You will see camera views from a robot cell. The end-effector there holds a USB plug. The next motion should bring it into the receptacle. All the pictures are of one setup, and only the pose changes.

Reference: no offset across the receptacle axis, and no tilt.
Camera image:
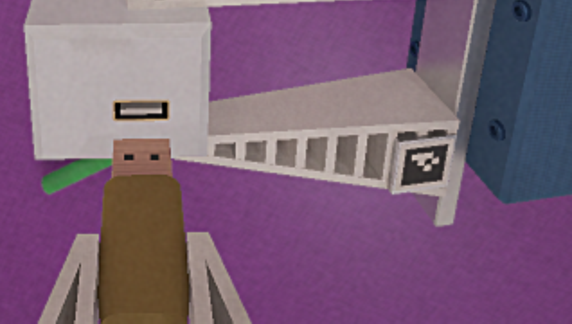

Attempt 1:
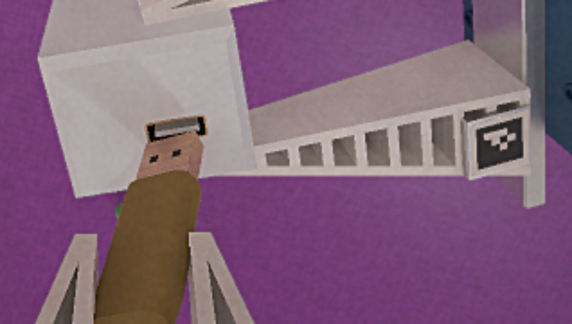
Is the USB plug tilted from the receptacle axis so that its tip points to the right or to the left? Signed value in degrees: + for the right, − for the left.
13

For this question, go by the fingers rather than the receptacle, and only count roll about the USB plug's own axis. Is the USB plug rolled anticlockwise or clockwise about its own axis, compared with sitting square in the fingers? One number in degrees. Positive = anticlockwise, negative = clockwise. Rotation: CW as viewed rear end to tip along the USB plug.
27

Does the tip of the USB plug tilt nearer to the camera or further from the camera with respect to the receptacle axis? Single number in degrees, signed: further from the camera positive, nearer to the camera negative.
-3

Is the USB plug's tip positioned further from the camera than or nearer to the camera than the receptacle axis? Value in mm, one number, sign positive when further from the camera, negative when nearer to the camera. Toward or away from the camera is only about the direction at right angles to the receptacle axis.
1.8
